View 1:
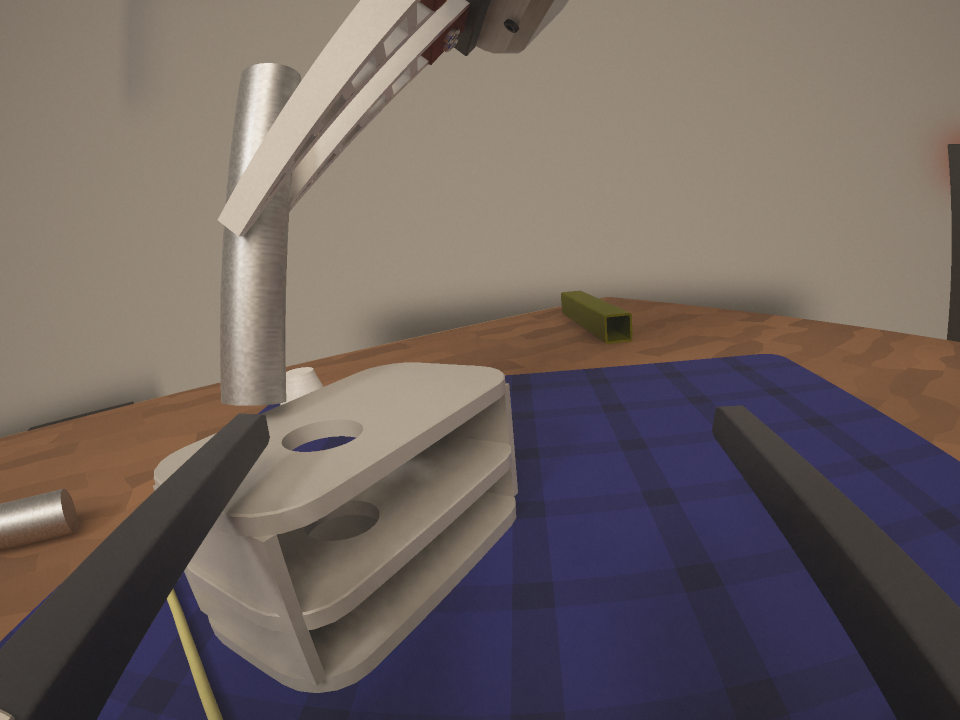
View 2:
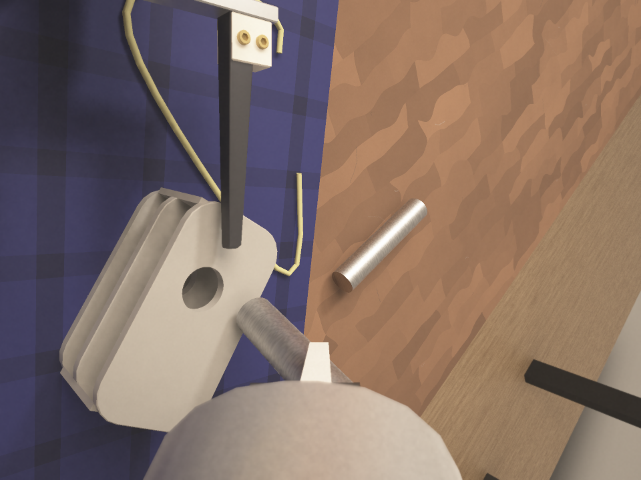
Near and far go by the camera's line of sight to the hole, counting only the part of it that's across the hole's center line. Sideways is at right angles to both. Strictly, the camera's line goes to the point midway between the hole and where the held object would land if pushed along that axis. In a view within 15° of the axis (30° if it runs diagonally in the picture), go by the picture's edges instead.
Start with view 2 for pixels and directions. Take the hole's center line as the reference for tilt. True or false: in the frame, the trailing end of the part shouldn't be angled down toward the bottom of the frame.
True
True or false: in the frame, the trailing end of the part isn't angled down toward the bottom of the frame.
False
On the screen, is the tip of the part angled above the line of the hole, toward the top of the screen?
Yes
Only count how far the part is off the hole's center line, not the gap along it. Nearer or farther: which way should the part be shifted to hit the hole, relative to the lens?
Nearer
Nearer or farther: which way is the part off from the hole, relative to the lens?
Farther
